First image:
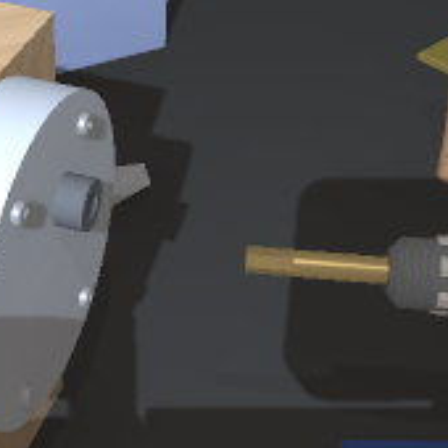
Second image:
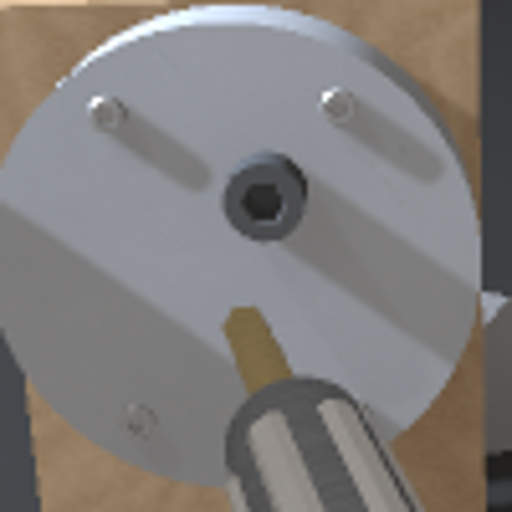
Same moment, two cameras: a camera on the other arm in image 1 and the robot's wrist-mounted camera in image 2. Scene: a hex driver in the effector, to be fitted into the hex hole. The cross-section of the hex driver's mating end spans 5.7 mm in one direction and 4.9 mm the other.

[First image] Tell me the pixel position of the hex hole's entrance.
(92, 205)
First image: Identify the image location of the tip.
(245, 259)
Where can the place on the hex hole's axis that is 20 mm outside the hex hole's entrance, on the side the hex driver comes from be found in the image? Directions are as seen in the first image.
(179, 225)
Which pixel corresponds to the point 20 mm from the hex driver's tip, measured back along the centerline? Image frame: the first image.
(338, 266)
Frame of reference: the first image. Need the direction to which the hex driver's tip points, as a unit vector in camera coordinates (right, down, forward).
[-1.00, -0.08, -0.02]
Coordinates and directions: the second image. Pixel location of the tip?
(244, 324)
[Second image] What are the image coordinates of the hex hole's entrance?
(263, 203)
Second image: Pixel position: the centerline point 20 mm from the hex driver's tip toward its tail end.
(273, 390)
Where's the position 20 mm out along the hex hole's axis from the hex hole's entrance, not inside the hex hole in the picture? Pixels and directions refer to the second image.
(251, 247)
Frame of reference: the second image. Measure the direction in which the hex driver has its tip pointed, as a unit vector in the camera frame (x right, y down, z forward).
[-0.27, -0.33, 0.91]
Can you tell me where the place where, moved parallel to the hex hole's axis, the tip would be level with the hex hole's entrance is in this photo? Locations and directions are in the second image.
(266, 236)
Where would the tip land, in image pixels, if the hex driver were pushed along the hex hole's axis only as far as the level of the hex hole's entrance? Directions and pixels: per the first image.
(92, 223)
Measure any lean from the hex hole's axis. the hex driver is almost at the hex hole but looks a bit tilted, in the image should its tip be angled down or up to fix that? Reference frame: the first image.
its tip should be angled up.
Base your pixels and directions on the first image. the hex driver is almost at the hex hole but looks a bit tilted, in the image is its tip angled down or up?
its tip is angled down.
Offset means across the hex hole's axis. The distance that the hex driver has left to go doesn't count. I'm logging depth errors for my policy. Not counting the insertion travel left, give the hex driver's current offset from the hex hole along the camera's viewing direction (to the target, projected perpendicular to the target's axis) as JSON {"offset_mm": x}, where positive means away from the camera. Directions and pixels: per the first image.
{"offset_mm": 3.4}
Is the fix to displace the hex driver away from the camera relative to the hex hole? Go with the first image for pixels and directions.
No
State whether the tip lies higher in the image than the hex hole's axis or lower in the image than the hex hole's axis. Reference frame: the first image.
lower
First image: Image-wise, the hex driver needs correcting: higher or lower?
Higher
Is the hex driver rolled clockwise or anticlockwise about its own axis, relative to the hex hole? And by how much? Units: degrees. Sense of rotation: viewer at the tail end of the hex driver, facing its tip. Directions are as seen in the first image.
Can't tell exactly from this view: somewhere between 19° clockwise and 13° anticlockwise. A closer look or another angle would help.
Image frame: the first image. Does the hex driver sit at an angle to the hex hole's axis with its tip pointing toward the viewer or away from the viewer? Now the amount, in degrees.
12° toward
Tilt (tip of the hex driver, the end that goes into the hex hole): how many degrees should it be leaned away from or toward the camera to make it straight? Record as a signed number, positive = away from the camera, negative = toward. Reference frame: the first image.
12°
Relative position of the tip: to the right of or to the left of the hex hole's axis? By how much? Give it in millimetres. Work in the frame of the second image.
1.7 mm right
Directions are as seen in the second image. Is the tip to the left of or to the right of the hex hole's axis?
right
